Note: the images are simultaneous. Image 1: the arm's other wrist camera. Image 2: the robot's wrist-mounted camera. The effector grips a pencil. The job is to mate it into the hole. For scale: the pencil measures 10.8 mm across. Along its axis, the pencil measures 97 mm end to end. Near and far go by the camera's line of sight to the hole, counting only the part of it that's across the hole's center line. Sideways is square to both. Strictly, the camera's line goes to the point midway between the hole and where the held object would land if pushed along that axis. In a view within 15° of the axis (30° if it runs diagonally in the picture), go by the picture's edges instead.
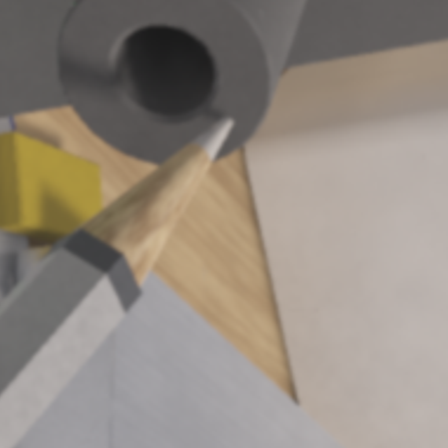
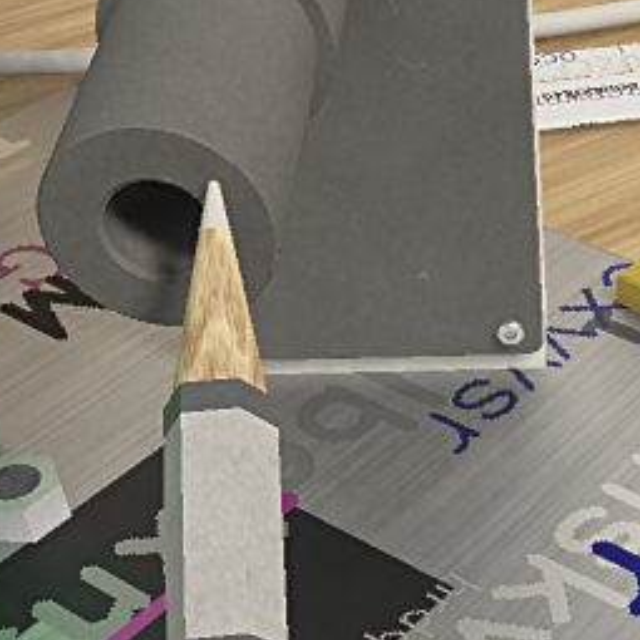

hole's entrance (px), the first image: (163, 73)
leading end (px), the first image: (228, 120)
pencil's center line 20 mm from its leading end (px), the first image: (128, 234)
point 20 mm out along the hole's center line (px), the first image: (119, 170)
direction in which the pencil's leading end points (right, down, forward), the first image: [0.53, -0.67, 0.52]
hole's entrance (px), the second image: (158, 232)
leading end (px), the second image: (213, 184)
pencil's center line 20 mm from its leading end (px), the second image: (218, 355)
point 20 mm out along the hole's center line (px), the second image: (123, 346)
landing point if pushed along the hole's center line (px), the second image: (214, 182)
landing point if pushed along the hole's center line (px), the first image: (229, 118)
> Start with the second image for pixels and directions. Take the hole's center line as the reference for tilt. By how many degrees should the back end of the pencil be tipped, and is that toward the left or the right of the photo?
14°, toward the left.
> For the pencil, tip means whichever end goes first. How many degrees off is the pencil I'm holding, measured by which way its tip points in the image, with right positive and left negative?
-14°
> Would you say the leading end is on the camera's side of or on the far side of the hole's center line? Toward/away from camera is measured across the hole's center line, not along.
camera's side
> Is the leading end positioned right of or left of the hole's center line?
right
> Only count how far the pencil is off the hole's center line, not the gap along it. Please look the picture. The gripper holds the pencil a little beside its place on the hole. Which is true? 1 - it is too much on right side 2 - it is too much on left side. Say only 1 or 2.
1
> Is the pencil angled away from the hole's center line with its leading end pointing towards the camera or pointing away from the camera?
towards
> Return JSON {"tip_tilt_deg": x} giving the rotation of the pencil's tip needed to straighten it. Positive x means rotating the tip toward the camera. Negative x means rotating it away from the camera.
{"tip_tilt_deg": -20}
